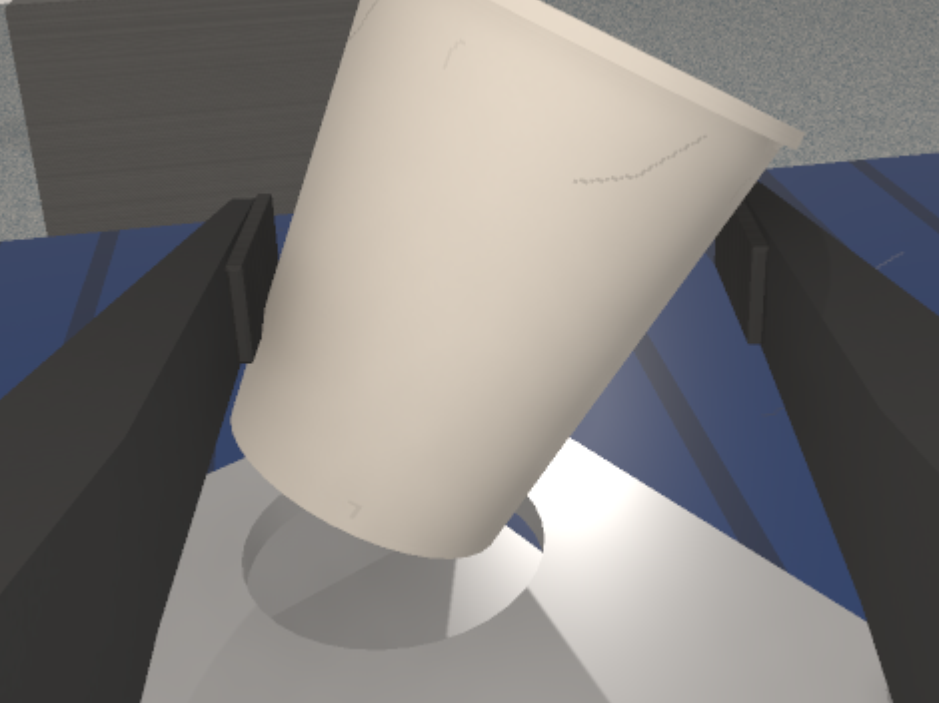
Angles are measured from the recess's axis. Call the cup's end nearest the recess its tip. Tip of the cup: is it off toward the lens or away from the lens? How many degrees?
Toward the lens, 8.1°
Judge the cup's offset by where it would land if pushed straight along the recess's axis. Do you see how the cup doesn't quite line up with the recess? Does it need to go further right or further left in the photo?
It needs to go further right.
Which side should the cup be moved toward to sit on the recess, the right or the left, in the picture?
right
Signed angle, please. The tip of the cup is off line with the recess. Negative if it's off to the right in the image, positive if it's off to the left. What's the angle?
29.5°
